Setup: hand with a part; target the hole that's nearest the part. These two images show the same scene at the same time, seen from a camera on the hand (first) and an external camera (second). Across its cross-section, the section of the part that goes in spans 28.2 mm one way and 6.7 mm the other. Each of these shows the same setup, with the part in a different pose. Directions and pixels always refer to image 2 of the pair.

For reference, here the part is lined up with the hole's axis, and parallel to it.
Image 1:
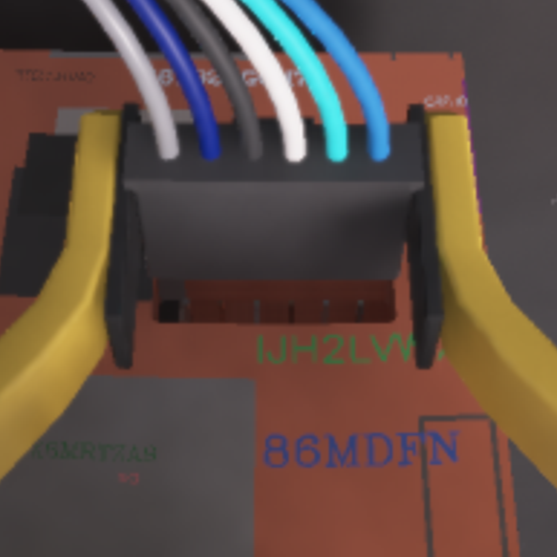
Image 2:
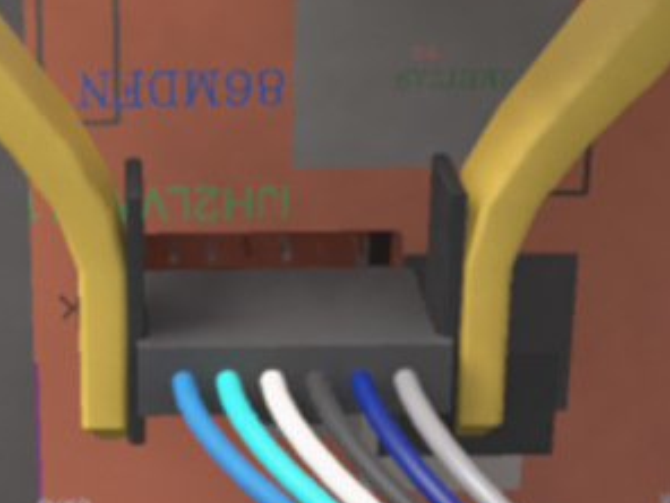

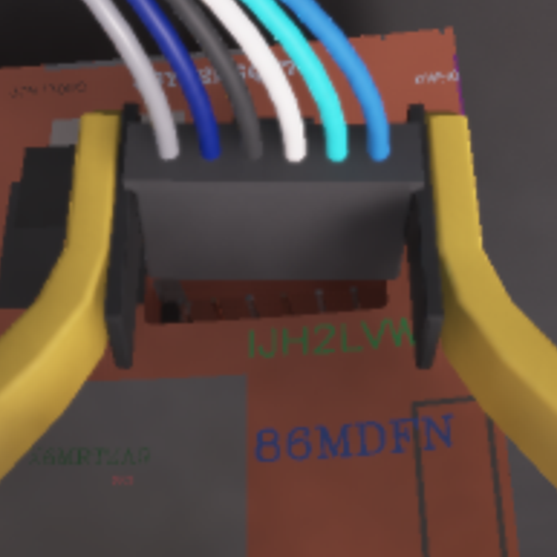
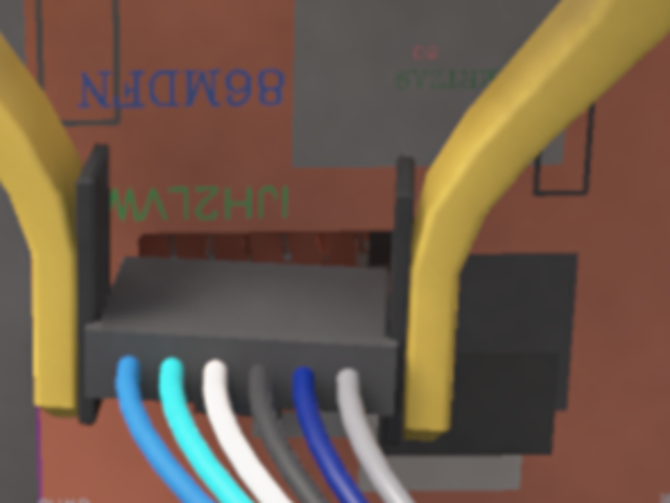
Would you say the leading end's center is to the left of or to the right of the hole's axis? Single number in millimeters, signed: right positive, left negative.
-2

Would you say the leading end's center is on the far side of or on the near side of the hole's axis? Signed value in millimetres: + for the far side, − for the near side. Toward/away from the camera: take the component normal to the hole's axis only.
-1

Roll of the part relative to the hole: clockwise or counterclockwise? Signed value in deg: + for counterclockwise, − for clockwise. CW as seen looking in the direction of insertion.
-0.6

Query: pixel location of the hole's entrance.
(269, 263)

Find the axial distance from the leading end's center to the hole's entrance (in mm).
8

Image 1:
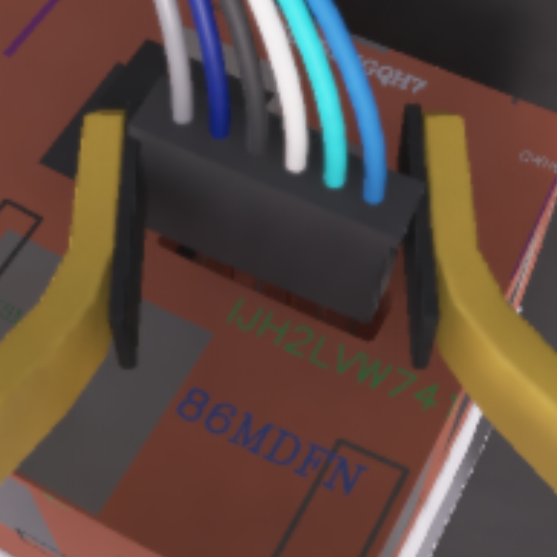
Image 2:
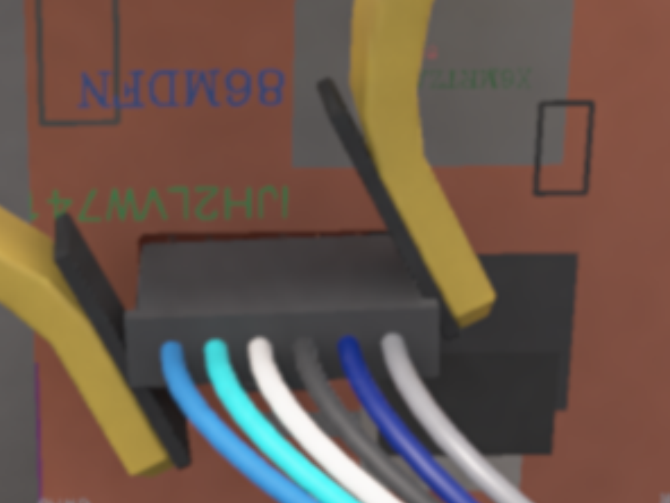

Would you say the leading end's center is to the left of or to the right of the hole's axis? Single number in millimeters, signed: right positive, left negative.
1

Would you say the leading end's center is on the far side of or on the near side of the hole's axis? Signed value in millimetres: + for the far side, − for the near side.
-2

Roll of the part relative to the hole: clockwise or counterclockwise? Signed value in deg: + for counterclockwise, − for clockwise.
3.0

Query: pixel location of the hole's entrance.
(269, 263)

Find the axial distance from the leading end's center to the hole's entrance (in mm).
8

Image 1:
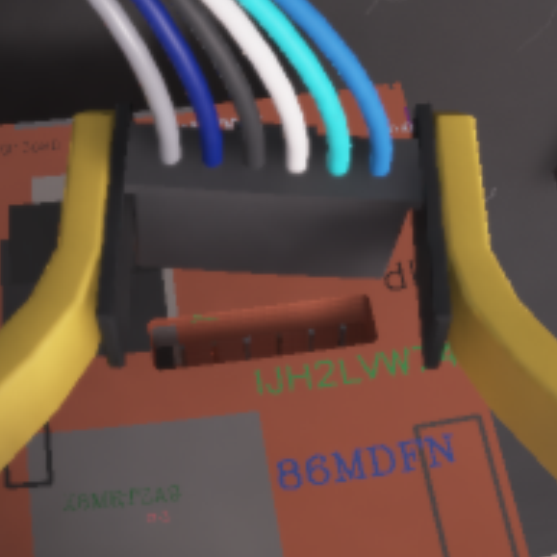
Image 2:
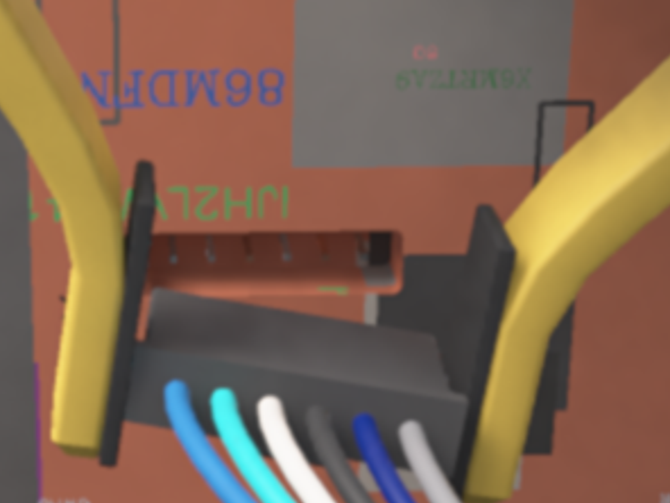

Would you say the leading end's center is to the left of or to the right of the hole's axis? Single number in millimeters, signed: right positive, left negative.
0

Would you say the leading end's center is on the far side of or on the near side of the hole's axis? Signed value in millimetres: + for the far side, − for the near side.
0

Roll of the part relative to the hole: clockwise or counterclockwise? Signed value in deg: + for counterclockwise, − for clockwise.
-9.6

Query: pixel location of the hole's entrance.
(269, 263)

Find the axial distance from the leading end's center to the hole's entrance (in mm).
22

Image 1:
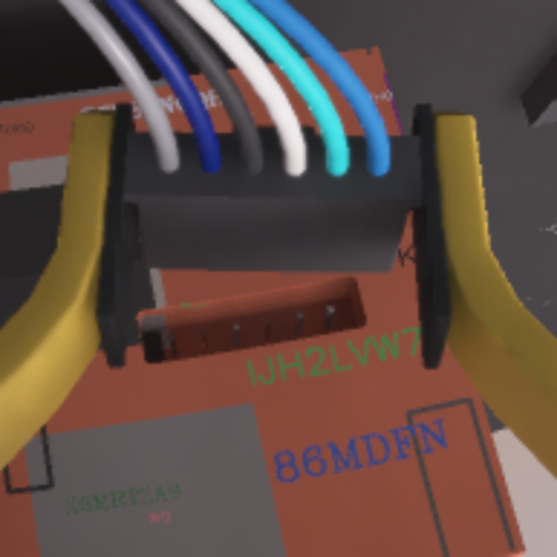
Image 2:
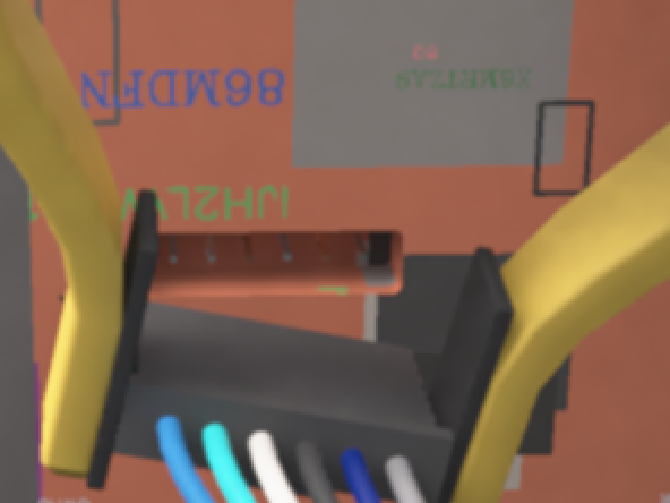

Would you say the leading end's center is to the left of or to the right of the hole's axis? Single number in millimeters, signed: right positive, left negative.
-2

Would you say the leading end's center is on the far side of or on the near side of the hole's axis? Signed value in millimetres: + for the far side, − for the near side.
1

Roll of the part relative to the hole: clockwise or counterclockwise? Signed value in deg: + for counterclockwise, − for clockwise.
-11.6

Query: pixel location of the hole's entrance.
(269, 263)

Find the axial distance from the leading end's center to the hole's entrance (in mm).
21
